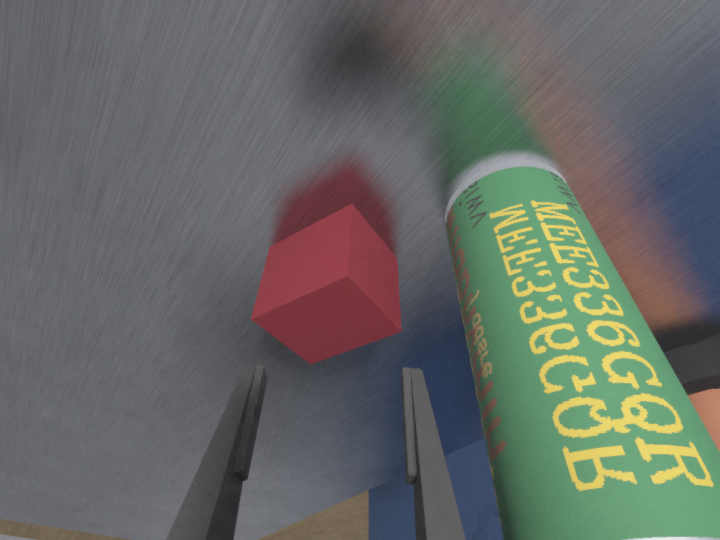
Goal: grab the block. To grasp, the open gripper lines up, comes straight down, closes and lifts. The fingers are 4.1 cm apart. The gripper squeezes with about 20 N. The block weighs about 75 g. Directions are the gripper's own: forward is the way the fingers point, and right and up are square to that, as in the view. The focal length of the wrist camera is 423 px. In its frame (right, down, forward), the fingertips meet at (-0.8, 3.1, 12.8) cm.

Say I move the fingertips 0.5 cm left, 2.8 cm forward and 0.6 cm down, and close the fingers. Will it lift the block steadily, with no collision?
No.

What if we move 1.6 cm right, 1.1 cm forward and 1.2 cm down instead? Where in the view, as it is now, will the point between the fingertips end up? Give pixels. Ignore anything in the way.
(384, 362)

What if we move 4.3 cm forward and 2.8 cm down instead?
(343, 316)
